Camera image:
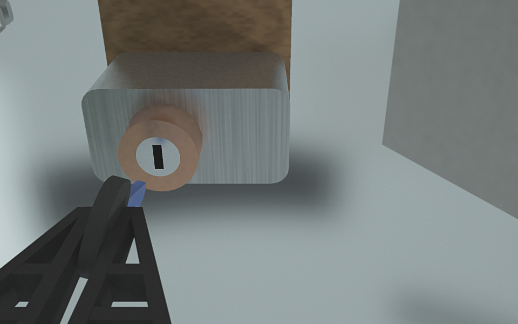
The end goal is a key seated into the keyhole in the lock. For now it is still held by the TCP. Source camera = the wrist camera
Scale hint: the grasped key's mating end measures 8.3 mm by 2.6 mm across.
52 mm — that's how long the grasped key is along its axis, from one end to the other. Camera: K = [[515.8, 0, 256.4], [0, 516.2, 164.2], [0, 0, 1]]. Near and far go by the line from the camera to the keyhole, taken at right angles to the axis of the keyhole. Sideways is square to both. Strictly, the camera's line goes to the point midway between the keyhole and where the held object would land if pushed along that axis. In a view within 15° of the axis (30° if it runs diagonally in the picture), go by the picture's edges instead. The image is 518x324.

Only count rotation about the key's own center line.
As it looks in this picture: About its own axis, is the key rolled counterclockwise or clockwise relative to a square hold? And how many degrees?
Clockwise, 16.6°
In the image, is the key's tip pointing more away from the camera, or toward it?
Away
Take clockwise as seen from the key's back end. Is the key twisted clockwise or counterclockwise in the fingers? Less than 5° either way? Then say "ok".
Clockwise
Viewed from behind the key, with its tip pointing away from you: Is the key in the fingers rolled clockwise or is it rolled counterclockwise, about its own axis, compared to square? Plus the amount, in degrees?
Clockwise, 16.6°
